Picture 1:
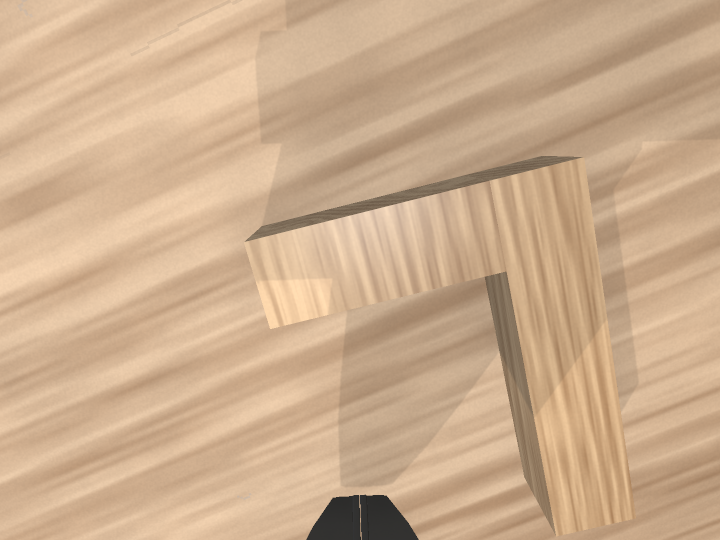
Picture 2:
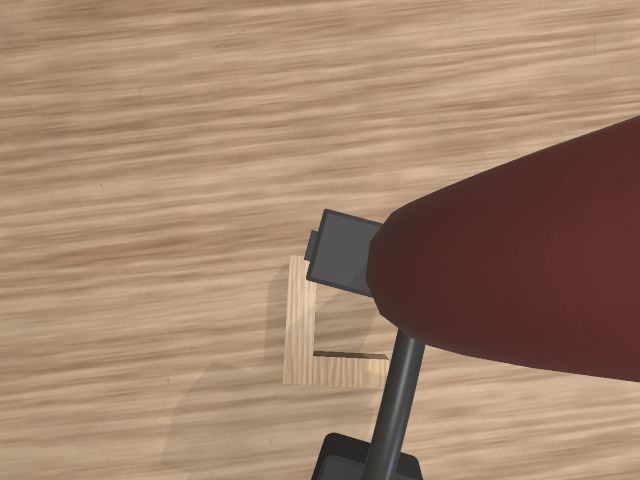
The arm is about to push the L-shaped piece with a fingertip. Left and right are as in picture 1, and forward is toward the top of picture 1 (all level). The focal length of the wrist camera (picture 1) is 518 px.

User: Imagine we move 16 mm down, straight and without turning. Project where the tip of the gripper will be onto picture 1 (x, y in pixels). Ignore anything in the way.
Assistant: [358, 472]

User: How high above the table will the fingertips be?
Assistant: -11 mm

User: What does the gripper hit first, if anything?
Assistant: The table
